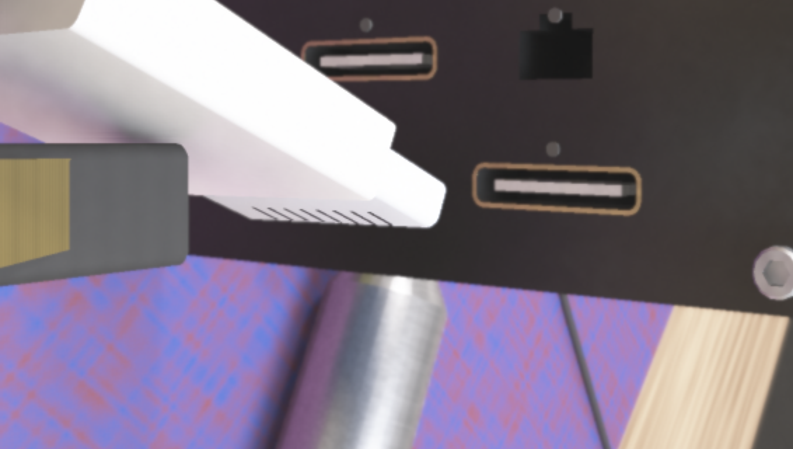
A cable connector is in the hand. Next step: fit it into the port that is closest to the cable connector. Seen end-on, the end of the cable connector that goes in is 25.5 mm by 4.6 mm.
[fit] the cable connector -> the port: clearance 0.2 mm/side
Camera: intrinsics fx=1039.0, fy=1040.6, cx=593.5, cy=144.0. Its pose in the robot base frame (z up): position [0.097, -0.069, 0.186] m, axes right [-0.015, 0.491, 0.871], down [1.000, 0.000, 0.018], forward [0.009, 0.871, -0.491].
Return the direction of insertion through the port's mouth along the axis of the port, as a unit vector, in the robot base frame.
[0.00, 1.00, 0.00]
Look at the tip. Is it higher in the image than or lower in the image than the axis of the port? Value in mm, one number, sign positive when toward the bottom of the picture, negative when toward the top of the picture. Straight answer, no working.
-0.1
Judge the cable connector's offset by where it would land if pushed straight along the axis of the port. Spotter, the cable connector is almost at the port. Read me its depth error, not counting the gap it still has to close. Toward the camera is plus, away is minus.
+1.6 mm
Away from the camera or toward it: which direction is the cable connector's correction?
Away from the camera.
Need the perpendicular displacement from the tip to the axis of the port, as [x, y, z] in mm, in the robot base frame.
[0.2, 0.0, -1.6]
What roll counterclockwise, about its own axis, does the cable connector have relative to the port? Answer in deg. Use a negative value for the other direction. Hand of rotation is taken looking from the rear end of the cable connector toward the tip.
1
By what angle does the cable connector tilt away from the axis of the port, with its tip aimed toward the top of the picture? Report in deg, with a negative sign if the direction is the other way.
-24
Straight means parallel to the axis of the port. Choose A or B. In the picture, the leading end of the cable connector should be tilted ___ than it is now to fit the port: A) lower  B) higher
B
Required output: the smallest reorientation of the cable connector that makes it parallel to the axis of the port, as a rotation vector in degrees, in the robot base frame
[-1, 0, 24]
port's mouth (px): [553, 188]
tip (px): [342, 201]
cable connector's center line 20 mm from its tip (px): [191, 118]
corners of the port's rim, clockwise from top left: [476, 166], [637, 172], [636, 211], [476, 202]
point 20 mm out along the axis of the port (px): [466, 194]
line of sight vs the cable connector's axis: 47°
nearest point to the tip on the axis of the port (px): [330, 203]
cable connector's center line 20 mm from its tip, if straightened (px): [175, 213]
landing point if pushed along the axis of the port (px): [563, 186]
